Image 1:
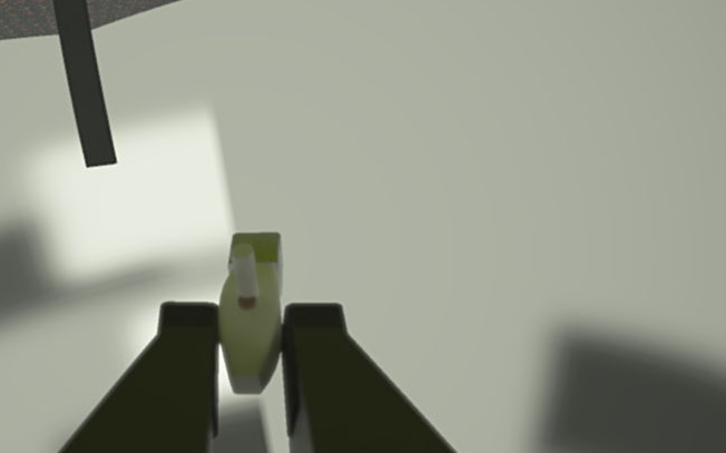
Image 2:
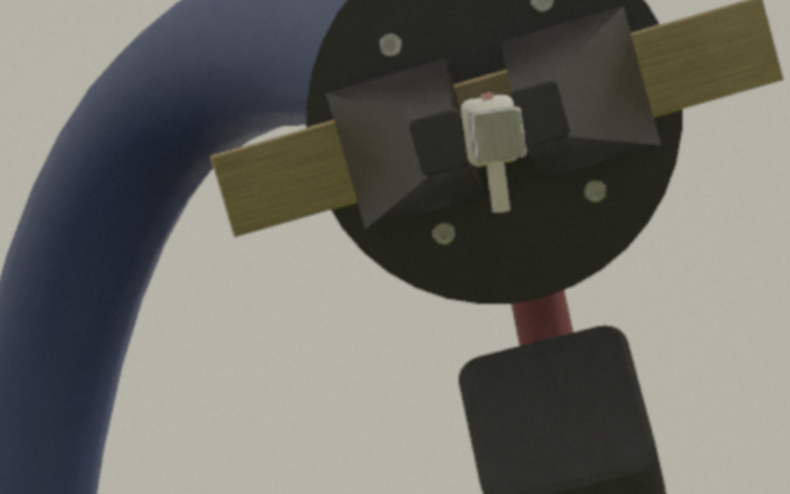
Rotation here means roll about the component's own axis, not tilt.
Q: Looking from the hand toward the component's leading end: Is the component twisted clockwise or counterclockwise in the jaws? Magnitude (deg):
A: counterclockwise, 8.0°
